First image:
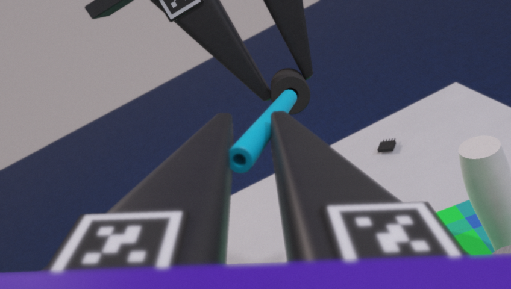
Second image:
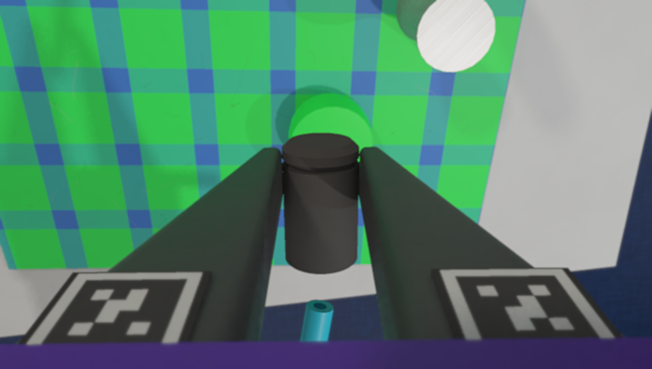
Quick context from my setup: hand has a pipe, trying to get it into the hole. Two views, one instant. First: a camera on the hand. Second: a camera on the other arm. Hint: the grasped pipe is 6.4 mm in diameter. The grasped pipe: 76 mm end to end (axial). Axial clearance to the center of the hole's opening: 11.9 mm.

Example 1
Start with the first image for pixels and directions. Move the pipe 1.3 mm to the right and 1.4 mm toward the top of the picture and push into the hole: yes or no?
No. That move goes the wrong way. Tilt the pipe's tail end 11 degrees to the right, pivoting on its tip. Shift the pipe 1.3 mm to the right and 1.4 mm toward the bottom of the picture. Then slide it straight in.
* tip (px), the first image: [288, 97]
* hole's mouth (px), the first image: [290, 95]
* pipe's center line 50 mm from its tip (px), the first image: [262, 130]
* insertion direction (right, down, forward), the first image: [0.03, -0.30, 0.95]
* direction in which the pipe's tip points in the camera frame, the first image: [0.22, -0.29, 0.93]
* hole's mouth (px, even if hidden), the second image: [321, 257]
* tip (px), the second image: [320, 306]
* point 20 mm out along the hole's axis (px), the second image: [322, 330]
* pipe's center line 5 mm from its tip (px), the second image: [316, 324]
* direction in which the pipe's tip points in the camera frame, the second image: [0.16, -0.96, -0.24]
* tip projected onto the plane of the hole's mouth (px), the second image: [319, 261]
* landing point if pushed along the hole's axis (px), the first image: [287, 92]
